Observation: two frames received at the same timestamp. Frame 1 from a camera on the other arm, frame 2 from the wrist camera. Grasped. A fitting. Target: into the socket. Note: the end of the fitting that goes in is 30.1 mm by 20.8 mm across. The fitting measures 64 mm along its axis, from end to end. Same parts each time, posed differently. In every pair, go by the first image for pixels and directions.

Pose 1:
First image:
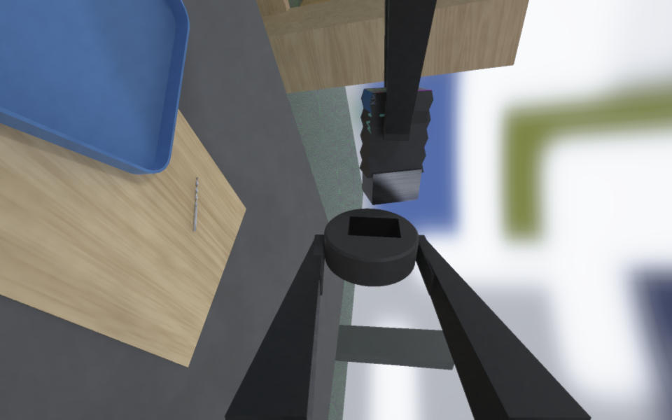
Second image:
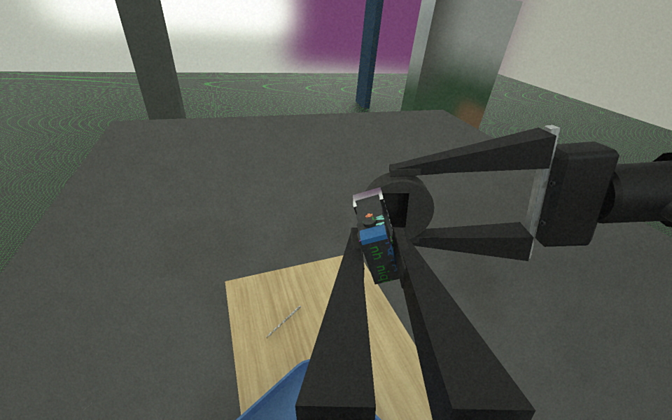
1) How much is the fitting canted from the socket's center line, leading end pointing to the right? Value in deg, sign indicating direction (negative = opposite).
1

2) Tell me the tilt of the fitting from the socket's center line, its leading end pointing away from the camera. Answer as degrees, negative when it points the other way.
0

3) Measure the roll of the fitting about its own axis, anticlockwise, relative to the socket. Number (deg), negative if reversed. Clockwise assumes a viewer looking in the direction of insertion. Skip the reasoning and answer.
18
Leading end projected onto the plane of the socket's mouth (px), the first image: (387, 211)
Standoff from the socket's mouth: 12.2 mm

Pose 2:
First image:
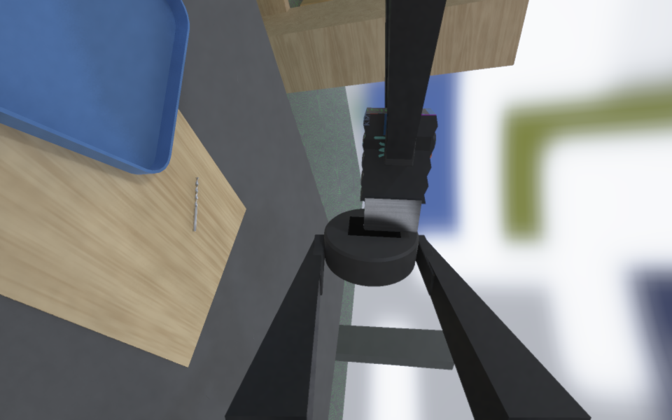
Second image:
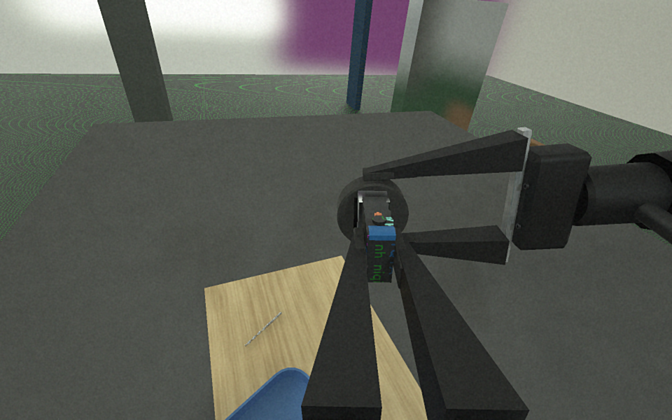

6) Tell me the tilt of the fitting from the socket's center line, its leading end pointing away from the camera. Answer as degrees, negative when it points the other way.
-1

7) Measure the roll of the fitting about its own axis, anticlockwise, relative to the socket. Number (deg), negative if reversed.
0
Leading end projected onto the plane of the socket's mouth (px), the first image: (388, 229)
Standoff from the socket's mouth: 4.7 mm

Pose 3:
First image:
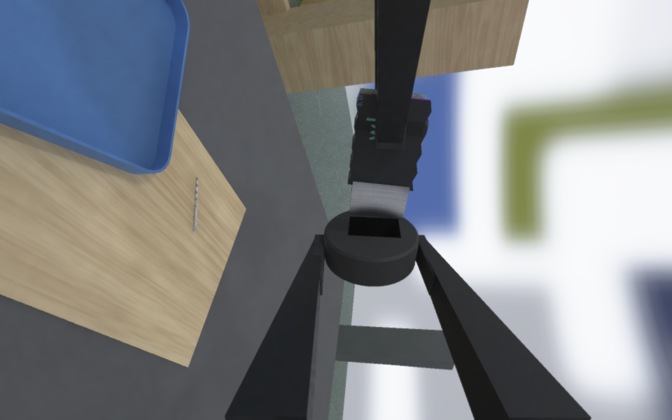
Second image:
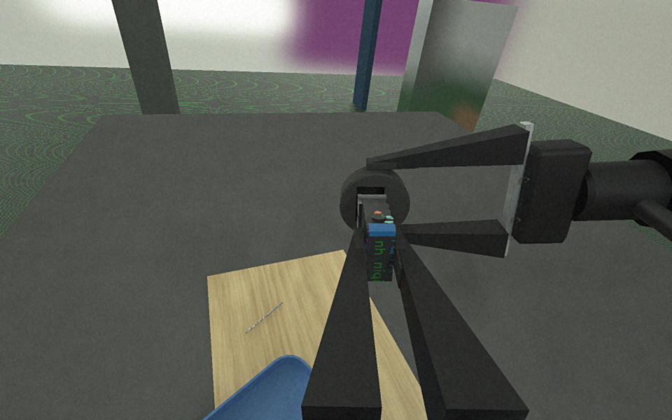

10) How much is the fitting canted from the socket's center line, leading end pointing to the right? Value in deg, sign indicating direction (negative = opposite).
-5

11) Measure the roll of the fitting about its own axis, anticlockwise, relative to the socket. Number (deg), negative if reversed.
1
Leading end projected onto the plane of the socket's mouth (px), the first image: (373, 226)
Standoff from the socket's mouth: 12.9 mm
